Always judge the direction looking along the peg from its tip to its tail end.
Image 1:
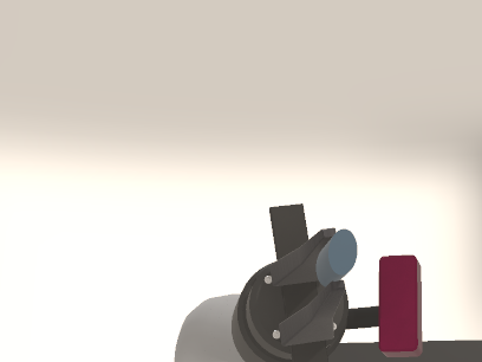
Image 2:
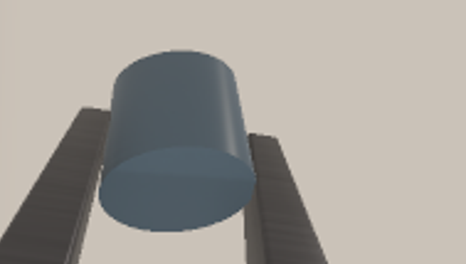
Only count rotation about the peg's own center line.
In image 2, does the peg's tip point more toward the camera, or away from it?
away
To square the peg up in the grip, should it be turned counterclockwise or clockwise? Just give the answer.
counterclockwise
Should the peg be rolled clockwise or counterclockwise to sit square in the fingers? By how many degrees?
15° counterclockwise
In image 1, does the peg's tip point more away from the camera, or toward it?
toward
